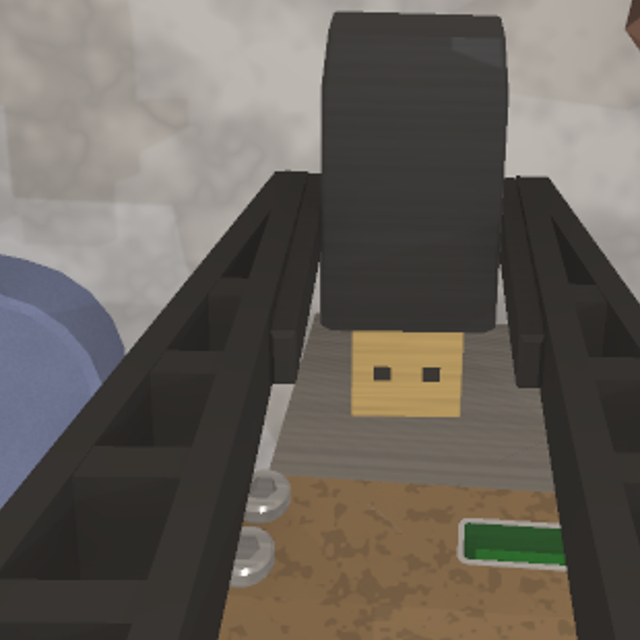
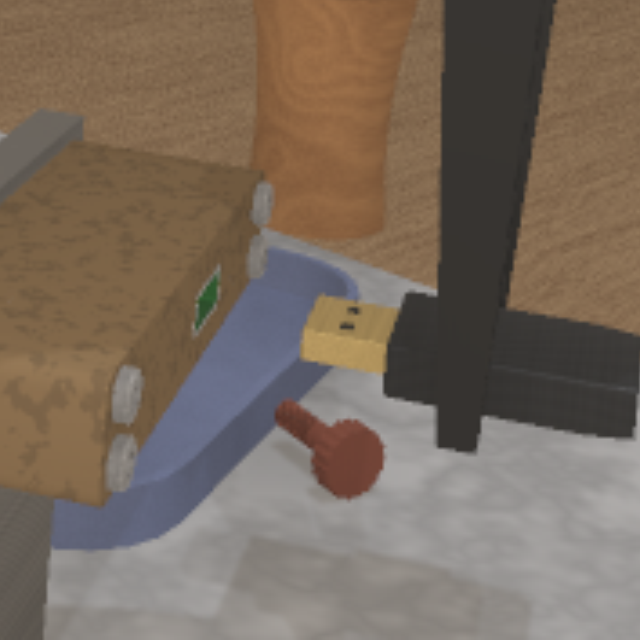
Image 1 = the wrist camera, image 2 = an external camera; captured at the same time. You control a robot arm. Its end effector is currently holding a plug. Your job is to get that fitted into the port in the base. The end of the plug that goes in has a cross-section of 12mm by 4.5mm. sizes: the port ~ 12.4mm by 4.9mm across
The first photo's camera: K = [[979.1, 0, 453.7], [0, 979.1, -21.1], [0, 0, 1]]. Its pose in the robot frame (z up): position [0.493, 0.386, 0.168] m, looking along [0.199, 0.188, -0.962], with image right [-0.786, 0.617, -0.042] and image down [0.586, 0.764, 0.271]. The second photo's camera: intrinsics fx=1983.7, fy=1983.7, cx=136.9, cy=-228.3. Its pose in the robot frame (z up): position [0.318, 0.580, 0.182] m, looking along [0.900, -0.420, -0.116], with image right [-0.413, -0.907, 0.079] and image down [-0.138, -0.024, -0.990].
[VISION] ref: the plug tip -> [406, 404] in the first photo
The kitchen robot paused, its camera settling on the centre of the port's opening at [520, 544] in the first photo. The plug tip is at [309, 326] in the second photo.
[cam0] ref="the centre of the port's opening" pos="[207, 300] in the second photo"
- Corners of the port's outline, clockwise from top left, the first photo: [464, 522], [575, 529], [579, 566], [463, 559]
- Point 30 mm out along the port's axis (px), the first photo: [537, 304]
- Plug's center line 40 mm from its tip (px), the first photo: [415, 70]
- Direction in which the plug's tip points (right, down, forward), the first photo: [-0.04, 0.96, 0.27]
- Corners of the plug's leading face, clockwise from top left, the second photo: [318, 293], [316, 323], [299, 359], [301, 329]
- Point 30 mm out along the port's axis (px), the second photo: [429, 341]
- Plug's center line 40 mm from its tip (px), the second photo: [601, 379]
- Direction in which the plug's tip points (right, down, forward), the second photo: [-0.96, -0.11, 0.26]
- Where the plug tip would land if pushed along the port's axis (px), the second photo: [226, 310]
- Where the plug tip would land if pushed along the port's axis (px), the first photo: [403, 491]

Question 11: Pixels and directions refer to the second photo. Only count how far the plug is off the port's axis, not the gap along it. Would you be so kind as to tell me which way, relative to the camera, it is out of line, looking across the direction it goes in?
Away from the camera

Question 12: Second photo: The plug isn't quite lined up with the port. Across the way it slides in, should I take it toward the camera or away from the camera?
toward

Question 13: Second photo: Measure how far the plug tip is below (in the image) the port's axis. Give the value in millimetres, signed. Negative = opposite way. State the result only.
0.9

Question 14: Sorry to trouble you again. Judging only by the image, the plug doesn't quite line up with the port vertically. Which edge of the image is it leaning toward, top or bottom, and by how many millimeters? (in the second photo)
Bottom, 0.9 mm

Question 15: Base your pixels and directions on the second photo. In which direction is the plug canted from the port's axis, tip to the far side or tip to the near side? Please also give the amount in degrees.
0°
